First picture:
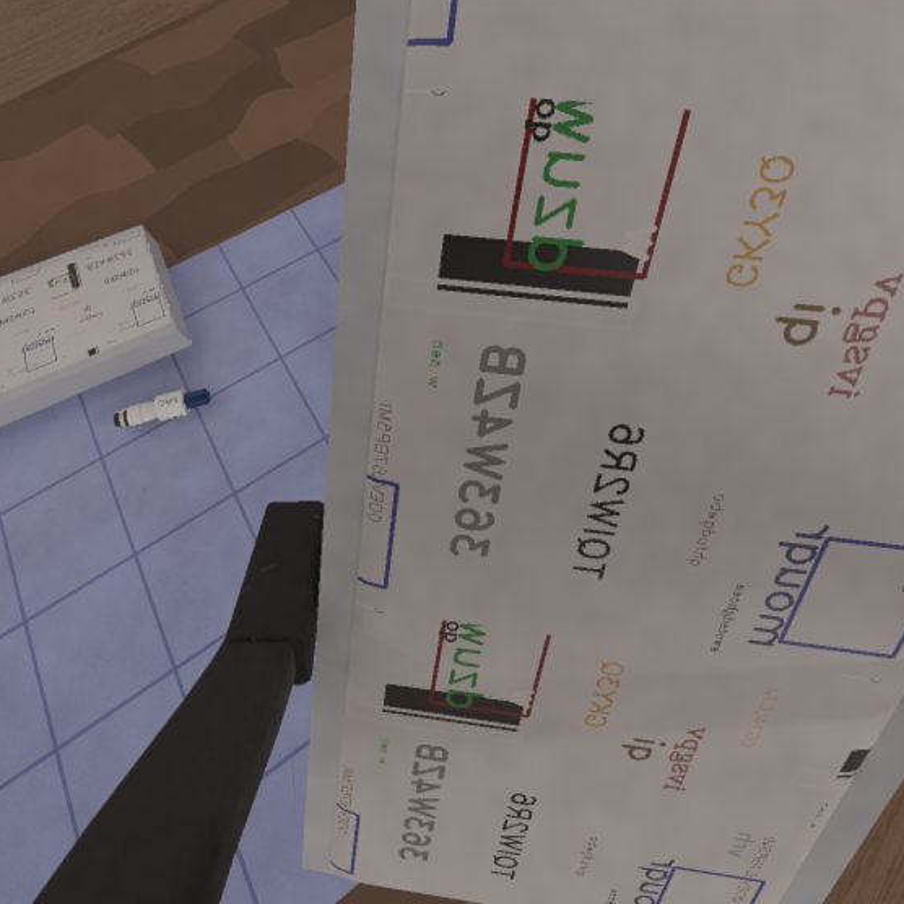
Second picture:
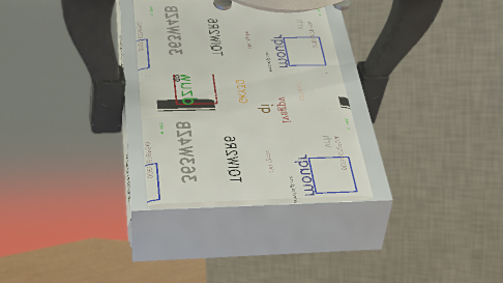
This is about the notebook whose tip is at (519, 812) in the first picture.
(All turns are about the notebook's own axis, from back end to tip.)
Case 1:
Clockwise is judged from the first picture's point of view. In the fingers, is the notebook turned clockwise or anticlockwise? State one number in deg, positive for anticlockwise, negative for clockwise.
-5
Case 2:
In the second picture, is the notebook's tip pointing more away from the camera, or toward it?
toward
